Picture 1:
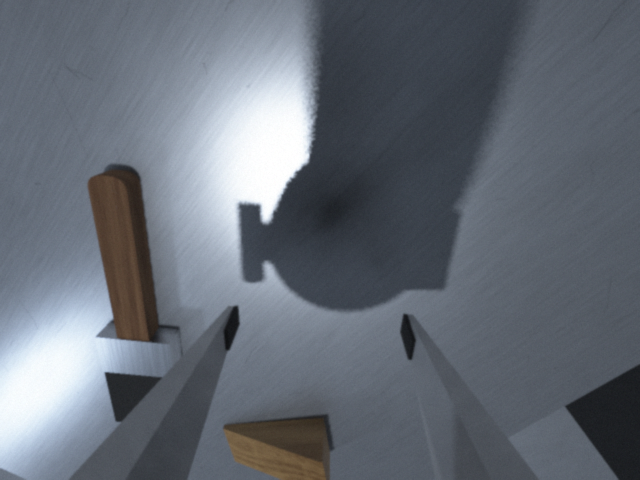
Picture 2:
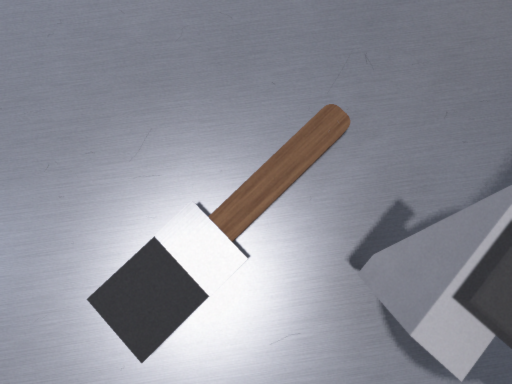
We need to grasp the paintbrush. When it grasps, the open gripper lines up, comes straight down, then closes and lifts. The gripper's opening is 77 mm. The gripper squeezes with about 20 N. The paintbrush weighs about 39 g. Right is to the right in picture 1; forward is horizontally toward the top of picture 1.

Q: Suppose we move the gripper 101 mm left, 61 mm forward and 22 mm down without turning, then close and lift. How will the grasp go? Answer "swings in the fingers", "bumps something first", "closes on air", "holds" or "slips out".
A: holds

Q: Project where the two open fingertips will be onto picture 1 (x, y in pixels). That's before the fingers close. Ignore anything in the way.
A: [25, 174] and [188, 181]

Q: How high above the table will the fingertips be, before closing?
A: 6 mm

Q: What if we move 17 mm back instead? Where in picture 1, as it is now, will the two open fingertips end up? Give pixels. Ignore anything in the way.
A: [241, 342] and [397, 349]

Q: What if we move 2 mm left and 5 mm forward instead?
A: [233, 305] and [397, 313]
